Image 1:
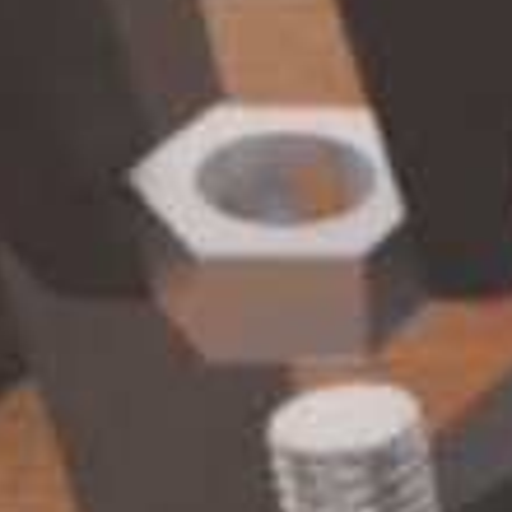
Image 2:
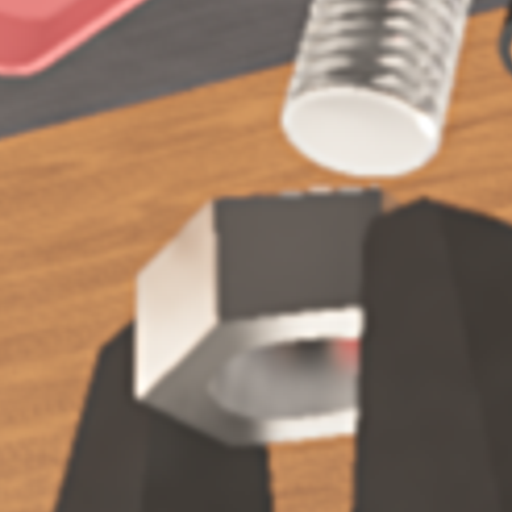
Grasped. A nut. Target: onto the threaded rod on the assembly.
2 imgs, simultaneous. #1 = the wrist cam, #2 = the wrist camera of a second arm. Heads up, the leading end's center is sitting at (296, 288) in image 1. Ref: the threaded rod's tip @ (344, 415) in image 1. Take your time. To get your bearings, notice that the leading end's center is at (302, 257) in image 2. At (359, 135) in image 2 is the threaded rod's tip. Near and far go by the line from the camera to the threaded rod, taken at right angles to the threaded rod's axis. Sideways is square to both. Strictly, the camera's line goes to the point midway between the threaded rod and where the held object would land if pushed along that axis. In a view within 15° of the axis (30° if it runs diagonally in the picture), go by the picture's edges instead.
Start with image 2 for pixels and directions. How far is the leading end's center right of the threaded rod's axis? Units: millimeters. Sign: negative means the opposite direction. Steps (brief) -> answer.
Leading end at (302, 257), threaded rod at (359, 135)
Gap along the axis ≈ 9.1 mm
Pushed straight on, it lands at (333, 141)
Its miss has a component of 24.5 px left
Scale that way ≈ 16.16 px/mm
Offset = 24.5 / 16.16 = 1.5 mm
Answer: -1.5
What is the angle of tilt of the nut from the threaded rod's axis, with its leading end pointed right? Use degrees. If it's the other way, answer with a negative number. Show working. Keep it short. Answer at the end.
Leading end at (302, 257)
10 mm back along its center line: (310, 402)
If it were straight, that would be at (264, 400)
The difference has a component of 45.1 px right
At about 17.95 px/mm, that's 45.1 / 17.95 = 2.5 mm
Its rear end leans asin(2.5 / 10) = 14° that way, so its leading end points left
Answer: -14
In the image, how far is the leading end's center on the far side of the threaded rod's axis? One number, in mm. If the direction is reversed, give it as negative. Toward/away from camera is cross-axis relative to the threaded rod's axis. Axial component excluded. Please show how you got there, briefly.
Image 2: leading end at (302, 257), threaded rod at (359, 135)
Image 1: leading end at (296, 288), threaded rod at (344, 415)
Let g be the gap along the axis, d the offset away from image 2's camera, and s the offset to the right in image 2
s ≈ -1.5 mm
In image 2 it looks 8.2 mm out along the axis: 0.82 g + 0.57 d = 8.2
In image 1 it looks -1.6 mm across the axis (right is positive): -0.97 d + 0.25 s = -1.6
Solving: g = 9.1 mm, d = 1.3 mm
Answer: 1.3
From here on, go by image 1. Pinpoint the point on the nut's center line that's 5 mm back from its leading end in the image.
(290, 224)
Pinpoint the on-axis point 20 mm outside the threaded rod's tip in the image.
(293, 129)
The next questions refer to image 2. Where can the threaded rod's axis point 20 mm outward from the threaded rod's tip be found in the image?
(290, 410)
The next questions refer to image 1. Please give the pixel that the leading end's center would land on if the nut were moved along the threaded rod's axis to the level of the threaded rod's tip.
(319, 412)
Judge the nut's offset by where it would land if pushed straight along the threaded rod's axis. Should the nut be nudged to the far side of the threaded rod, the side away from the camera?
No
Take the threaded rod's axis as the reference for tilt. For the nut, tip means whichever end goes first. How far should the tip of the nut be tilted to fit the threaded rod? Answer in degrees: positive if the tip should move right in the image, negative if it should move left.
+5°
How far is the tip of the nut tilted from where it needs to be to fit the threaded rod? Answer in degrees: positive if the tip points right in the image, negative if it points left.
-5°
